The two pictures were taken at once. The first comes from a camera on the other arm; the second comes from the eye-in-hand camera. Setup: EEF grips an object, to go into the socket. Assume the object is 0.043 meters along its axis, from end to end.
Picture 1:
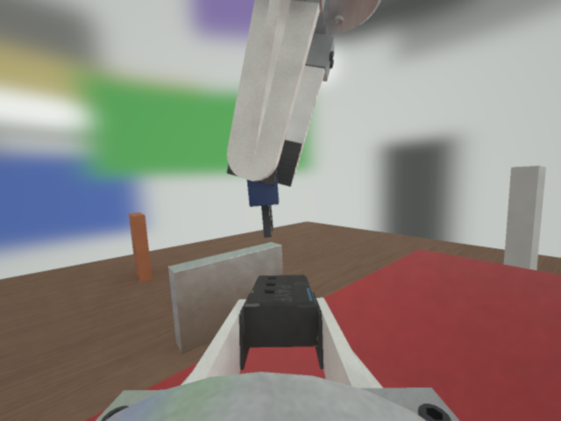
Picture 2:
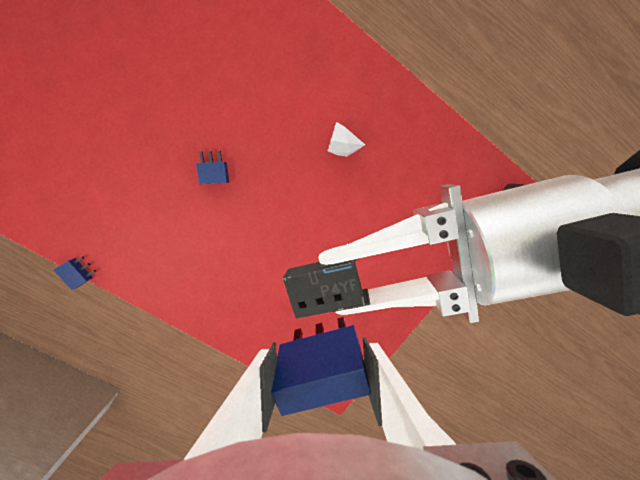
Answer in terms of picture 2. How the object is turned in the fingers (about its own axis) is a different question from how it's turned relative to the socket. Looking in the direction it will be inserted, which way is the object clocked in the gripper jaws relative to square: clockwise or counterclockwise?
Counterclockwise
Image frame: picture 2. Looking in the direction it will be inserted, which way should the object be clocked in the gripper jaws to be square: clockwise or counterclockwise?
Clockwise
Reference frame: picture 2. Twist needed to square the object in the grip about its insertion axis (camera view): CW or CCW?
CW
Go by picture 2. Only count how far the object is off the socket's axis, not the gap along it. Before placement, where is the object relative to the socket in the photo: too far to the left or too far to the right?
It's too far to the right.
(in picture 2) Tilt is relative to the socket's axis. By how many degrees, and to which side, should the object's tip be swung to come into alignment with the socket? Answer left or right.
7 degrees, right
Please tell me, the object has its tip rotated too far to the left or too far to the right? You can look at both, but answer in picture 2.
Too far to the left.
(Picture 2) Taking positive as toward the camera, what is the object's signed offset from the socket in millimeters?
+1 mm
